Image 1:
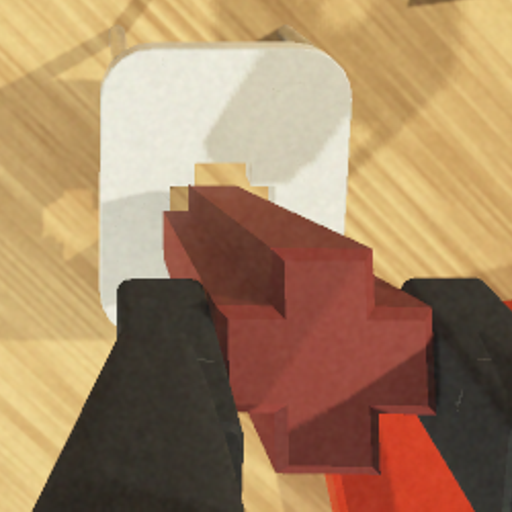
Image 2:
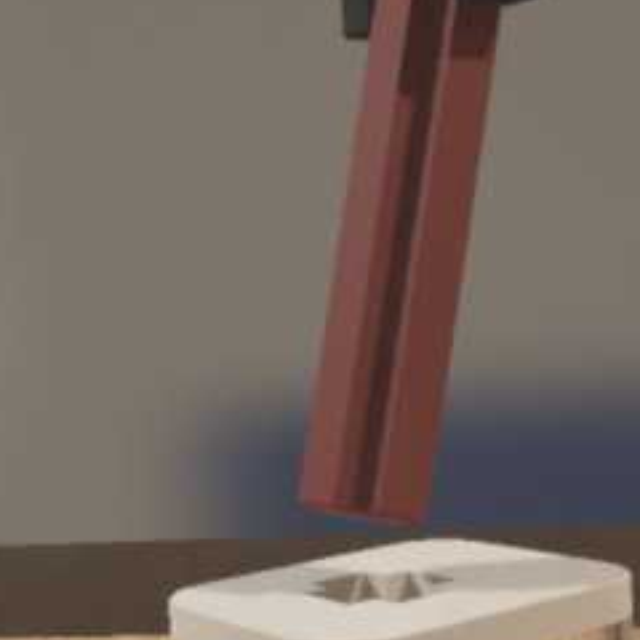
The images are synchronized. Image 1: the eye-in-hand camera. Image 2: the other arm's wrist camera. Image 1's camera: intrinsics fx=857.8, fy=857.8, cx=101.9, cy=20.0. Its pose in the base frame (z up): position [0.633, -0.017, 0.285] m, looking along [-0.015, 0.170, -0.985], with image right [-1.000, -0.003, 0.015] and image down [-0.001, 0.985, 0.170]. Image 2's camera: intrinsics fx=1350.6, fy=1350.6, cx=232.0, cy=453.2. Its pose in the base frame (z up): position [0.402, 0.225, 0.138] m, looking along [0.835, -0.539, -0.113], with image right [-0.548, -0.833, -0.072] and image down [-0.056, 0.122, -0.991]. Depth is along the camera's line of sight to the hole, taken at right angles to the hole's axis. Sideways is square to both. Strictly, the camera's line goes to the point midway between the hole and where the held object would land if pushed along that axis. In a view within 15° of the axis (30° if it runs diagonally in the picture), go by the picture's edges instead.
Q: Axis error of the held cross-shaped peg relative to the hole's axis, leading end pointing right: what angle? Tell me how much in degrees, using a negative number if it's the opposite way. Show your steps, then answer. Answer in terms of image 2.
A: Leading end at (361, 517)
50 mm back along its center line: (400, 263)
If it were straight, that would be at (345, 254)
The difference has a component of 55.3 px right
At about 5.28 px/mm, that's 55.3 / 5.28 = 10.5 mm
Its back end leans asin(10.5 / 50) = 12° that way, so its leading end points left
Answer: -12

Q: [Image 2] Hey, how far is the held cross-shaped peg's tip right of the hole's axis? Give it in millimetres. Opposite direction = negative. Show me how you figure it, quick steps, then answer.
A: Leading end at (361, 517), hole at (379, 586)
Gap along the axis ≈ 12.9 mm
Pushed straight in, it lands at (365, 583)
Its miss has a component of 14.1 px left
Scale that way ≈ 5.26 px/mm
Offset = 14.1 / 5.26 = 2.7 mm
Answer: -2.7

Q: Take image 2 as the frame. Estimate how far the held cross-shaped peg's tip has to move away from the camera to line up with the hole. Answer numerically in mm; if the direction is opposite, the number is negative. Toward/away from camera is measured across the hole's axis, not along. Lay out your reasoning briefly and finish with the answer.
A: Image 2: leading end at (361, 517), hole at (379, 586)
Image 1: leading end at (211, 234), hole at (222, 213)
Let g be the gap along the axis, d the offset away from image 2's camera, and s the offset to the right in image 2
s ≈ -2.7 mm
In image 2 it looks 13.3 mm out along the axis: 0.98 g + 0.22 d = 13.3
In image 1 it looks 3.7 mm out along the axis: 0.41 g - 0.79 d - 0.46 s = 3.7
Solving: g = 12.8 mm, d = 3.5 mm
Answer: -3.5

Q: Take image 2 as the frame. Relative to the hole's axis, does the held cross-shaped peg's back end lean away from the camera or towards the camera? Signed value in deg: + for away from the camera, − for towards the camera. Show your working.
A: If it were straight, the held cross-shaped peg would be seen about 80° from end-on
It's seen about 93° from end-on
Its back end leans 93 - 80 = 13° away from the camera, so its leading end points towards the camera
Answer: 13
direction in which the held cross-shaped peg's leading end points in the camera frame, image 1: [0.02, 0.13, 0.99]
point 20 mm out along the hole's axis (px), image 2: (373, 482)
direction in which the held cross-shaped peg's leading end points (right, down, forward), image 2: [-0.16, 0.98, -0.08]
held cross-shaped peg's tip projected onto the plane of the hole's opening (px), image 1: (204, 212)

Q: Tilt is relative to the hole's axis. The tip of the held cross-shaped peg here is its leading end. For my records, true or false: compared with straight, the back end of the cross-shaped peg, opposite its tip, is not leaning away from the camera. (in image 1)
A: True

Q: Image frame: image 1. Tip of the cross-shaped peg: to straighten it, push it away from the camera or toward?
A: Toward
